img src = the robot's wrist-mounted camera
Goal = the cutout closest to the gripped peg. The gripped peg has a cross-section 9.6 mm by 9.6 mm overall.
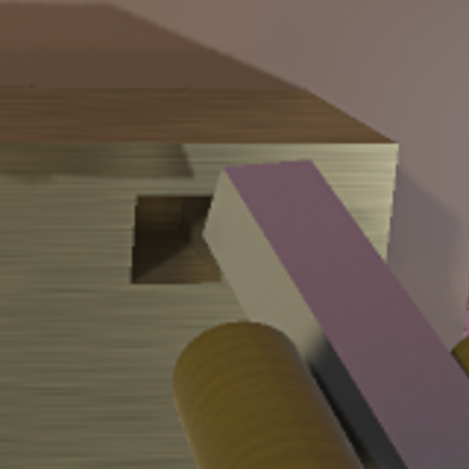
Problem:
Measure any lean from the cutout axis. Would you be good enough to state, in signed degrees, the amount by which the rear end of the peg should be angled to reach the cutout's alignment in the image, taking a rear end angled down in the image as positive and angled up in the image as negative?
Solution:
-23°

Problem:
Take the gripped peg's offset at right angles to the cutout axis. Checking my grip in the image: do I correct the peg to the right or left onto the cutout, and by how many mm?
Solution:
Left, 4.6 mm

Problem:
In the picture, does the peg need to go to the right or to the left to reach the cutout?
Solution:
It needs to go to the left.

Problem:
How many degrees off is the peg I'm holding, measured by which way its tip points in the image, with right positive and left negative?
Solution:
-5°

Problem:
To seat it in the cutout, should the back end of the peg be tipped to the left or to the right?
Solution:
left

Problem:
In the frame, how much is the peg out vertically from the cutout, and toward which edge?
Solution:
8.3 mm, toward the top edge
